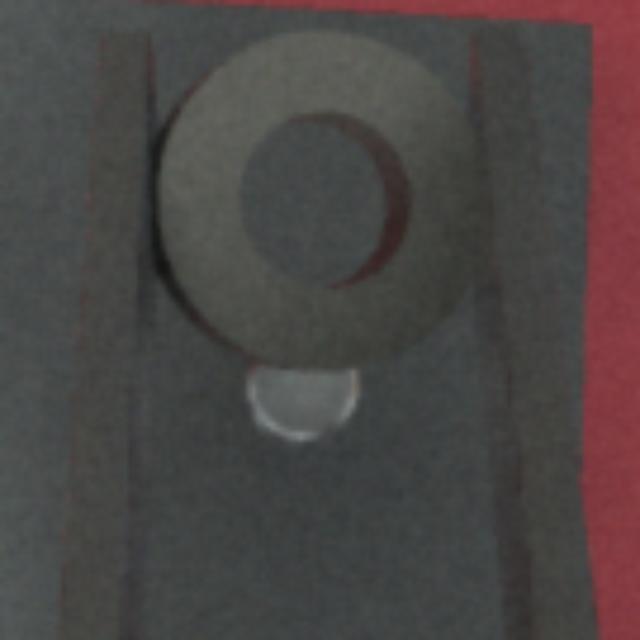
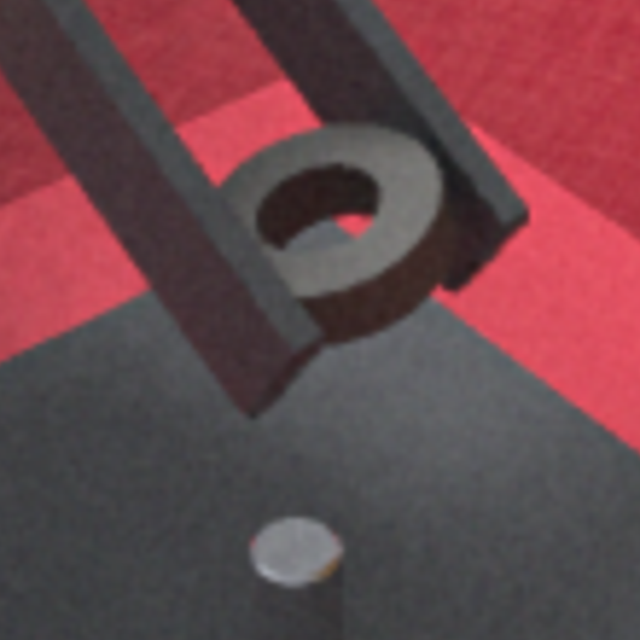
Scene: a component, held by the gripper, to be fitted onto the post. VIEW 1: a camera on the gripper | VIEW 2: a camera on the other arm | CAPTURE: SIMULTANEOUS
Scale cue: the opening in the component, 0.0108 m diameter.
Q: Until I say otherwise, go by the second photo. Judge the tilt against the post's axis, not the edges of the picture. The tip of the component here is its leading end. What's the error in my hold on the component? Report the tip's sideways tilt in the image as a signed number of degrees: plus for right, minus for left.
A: 14°
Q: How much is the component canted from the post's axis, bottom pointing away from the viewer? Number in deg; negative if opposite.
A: 3
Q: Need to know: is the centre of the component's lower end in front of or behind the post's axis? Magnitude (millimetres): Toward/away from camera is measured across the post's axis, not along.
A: 5.3 mm in front
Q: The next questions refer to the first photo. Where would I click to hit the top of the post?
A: (302, 383)
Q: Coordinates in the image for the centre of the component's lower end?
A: (303, 205)
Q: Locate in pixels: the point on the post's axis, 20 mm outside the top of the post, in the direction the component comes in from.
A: (303, 353)
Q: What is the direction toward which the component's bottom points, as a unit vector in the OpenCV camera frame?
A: [-0.19, 0.12, 0.97]
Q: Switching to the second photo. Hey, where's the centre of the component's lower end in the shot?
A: (337, 260)
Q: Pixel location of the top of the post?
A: (295, 547)
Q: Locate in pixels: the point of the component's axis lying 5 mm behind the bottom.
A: (321, 217)
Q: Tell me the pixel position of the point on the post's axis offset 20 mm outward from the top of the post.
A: (288, 391)
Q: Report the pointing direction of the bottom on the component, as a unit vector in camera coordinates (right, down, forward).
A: [0.15, 0.81, 0.57]
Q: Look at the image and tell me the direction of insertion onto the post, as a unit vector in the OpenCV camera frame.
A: [-0.08, 0.86, 0.50]
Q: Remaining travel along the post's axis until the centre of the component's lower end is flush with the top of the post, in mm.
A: 39.4 mm
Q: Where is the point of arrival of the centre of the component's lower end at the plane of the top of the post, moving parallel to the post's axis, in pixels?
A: (345, 586)
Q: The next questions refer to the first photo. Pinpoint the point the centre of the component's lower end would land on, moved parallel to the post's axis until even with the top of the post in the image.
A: (302, 295)
